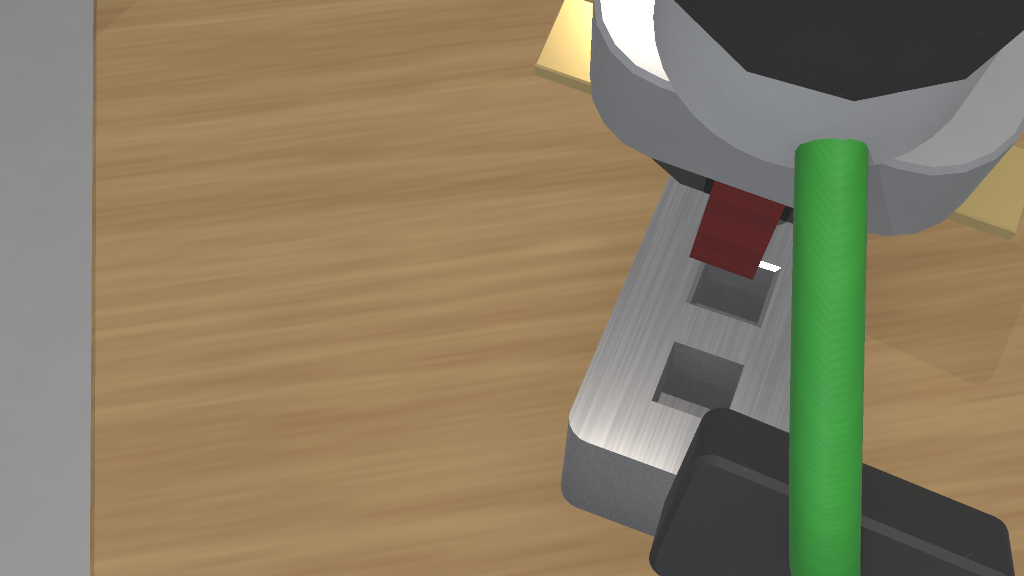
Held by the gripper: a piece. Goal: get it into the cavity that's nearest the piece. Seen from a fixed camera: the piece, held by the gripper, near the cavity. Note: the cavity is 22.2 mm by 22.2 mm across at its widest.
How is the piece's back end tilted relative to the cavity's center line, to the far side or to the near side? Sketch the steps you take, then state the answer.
Leading end at [730, 242]
20 mm back along its center line: [743, 208]
If it were straight, that would be at [741, 202]
The difference has a component of 5.3 px to the near side
At about 2.67 px/mm, that's 5.3 / 2.67 = 2.0 mm
Its back end leans asin(2.0 / 20) = 6° that way, so its leading end points to the far side
Answer: Near side

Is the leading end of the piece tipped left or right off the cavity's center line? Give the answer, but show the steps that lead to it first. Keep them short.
Leading end at [730, 242]
20 mm back along its center line: [743, 208]
If it were straight, that would be at [741, 202]
The difference has a component of 3.4 px right
At about 3.46 px/mm, that's 3.4 / 3.46 = 1.0 mm
Its back end leans asin(1.0 / 20) = 3° that way, so its leading end points left
Answer: Left

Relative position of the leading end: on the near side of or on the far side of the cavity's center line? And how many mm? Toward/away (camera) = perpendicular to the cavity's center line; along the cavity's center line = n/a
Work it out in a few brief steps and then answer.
Leading end at [730, 242], cavity at [733, 284]
Gap along the axis ≈ 24.3 mm
Pushed straight in, it lands at [717, 285]
Its miss has a component of 5.6 px to the near side
Scale that way ≈ 2.52 px/mm
Offset = 5.6 / 2.52 = 2.2 mm
Answer: Near side, 2.2 mm

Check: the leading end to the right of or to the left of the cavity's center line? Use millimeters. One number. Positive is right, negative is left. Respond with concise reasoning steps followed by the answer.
Leading end at [730, 242], cavity at [733, 284]
Gap along the axis ≈ 24.3 mm
Pushed straight in, it lands at [717, 285]
Its miss has a component of 14.9 px left
Scale that way ≈ 3.13 px/mm
Offset = 14.9 / 3.13 = 4.8 mm
Answer: -4.8
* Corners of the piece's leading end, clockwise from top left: [709, 205], [771, 227], [752, 280], [688, 257]
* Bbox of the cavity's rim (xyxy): [691, 248, 775, 322]
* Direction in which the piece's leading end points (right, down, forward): [-0.03, 0.46, 0.89]
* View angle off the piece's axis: 32 degrees
